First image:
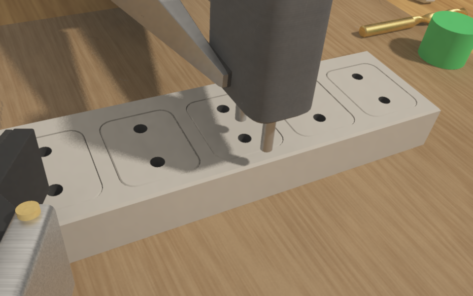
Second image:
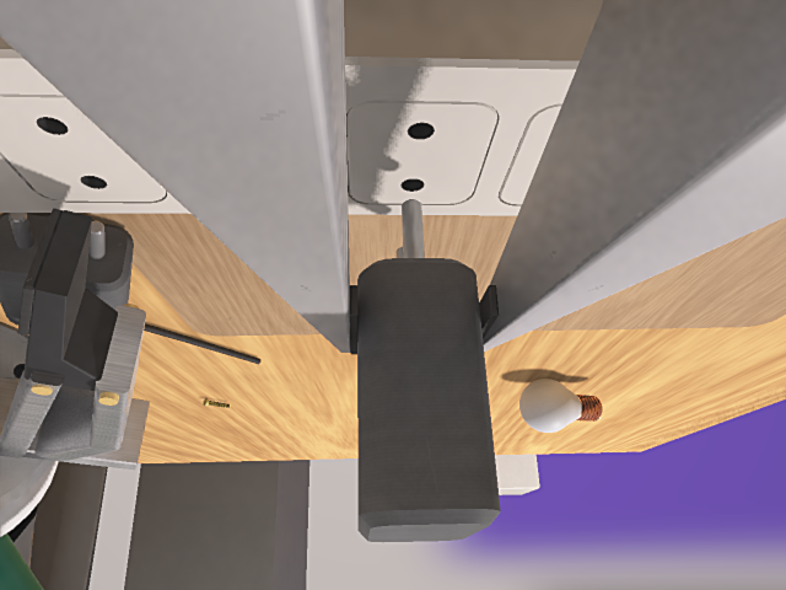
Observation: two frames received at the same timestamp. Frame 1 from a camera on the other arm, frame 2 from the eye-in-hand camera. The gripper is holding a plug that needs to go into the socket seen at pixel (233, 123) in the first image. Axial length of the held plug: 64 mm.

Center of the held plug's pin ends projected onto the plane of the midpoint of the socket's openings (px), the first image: (250, 149)
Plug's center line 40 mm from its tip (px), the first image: (263, 28)
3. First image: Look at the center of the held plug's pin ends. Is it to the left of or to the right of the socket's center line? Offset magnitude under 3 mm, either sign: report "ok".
Right
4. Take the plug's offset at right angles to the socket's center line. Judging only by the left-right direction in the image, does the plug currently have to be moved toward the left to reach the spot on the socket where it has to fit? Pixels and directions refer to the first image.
Yes
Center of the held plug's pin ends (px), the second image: (408, 228)
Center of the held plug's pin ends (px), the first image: (252, 133)
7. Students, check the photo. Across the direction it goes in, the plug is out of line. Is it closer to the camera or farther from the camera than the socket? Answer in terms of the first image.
Closer
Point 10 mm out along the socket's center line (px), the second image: (418, 201)
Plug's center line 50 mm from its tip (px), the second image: (418, 452)
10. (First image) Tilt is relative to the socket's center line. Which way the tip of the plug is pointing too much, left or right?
It points too much to the right.
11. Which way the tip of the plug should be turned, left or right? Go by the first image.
It should be turned to the left.
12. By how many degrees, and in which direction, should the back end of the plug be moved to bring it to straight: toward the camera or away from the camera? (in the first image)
3.5°, toward the camera
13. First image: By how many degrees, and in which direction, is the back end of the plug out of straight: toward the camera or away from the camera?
3.5°, away from the camera
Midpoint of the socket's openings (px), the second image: (416, 160)
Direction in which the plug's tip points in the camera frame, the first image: [-0.05, 0.77, 0.64]
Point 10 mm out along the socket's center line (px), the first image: (235, 102)
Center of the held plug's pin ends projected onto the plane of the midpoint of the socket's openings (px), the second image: (407, 199)
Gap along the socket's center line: 7.5 mm
